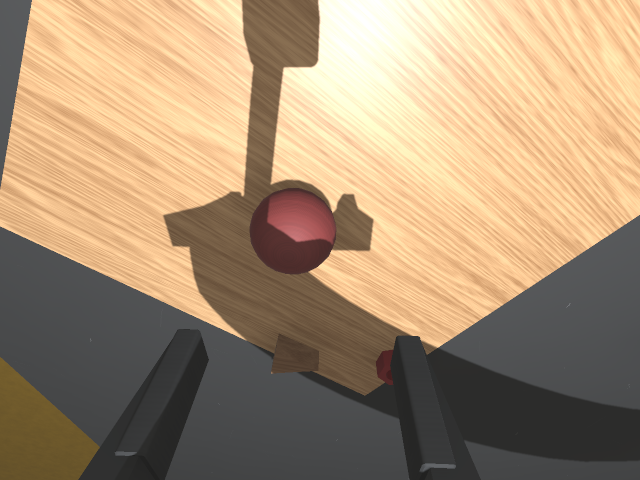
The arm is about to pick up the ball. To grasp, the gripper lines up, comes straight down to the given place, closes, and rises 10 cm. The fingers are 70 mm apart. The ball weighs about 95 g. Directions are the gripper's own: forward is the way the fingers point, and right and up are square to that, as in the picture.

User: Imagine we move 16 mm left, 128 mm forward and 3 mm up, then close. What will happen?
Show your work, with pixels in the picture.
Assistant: Open fingertips: [241, 190] and [341, 192]
Their height above the table: 40 mm
Way in: clear.
The fingers overlap it by 8 mm from their tips.
They only catch its edge, so the first finger pushes it aside.
Answer: A finger catches its edge, and pushes it aside.

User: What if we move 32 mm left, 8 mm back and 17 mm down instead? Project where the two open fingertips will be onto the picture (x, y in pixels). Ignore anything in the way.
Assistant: [125, 388] and [306, 394]

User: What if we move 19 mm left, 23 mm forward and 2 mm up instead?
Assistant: [179, 297] and [341, 302]

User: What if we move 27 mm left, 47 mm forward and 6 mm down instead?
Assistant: [185, 275] and [323, 278]
